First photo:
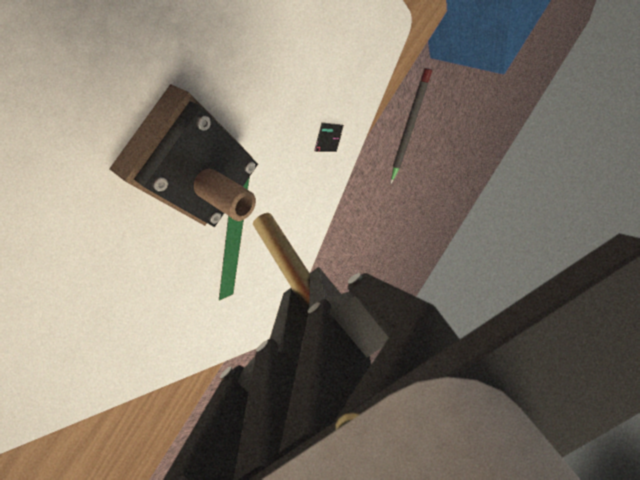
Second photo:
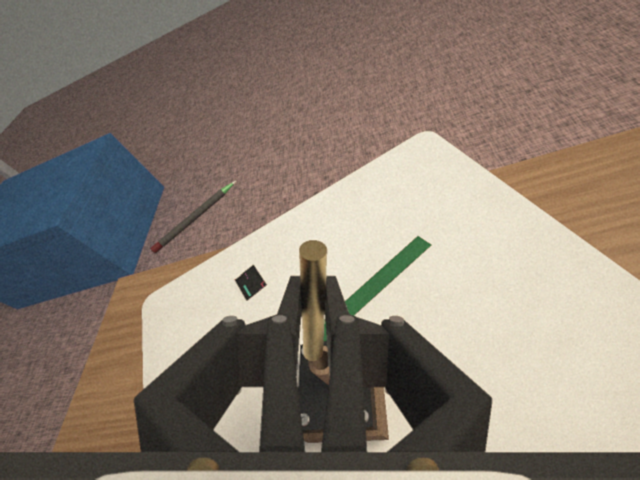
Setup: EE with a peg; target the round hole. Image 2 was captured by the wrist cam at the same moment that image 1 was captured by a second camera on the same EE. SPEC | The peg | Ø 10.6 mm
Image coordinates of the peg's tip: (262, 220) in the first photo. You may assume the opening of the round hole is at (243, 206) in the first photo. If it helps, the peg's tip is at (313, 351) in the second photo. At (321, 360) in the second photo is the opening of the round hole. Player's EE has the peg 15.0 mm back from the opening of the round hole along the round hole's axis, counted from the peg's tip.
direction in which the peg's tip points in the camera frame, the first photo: [-0.52, -0.77, 0.36]
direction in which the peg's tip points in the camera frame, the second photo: [0.00, 0.70, 0.72]
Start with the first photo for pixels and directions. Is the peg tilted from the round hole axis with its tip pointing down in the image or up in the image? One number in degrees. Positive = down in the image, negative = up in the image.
-22
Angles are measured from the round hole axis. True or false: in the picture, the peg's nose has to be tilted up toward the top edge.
False
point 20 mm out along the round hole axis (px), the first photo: (270, 223)
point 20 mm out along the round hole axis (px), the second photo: (308, 347)
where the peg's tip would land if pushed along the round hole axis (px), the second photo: (323, 360)
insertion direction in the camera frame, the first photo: [-0.74, -0.46, 0.48]
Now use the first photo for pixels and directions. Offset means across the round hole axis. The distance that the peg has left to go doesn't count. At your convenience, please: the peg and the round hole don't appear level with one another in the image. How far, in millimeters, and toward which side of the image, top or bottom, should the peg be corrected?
Toward the top, 0.8 mm
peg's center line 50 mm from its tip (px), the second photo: (313, 296)
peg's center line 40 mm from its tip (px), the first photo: (304, 286)
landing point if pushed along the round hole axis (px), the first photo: (242, 207)
